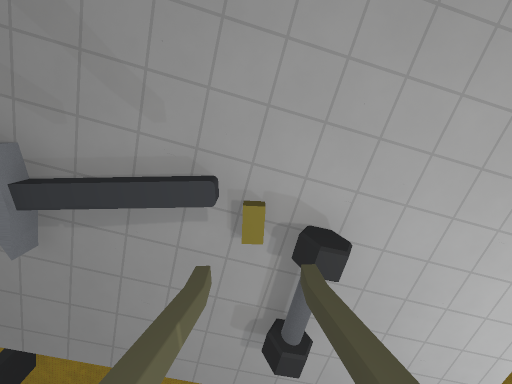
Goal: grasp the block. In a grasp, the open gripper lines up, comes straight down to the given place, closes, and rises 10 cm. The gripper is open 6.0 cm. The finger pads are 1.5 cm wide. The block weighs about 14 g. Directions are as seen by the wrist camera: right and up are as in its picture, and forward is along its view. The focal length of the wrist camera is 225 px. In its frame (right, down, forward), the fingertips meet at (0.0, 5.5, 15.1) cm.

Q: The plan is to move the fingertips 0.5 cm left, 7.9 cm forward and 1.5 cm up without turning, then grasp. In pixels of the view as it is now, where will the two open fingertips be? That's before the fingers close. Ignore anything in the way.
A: (221, 232) and (280, 231)

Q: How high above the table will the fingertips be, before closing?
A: 2.2 cm

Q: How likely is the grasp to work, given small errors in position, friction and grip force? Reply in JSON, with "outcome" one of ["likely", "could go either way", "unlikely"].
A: {"outcome": "unlikely"}
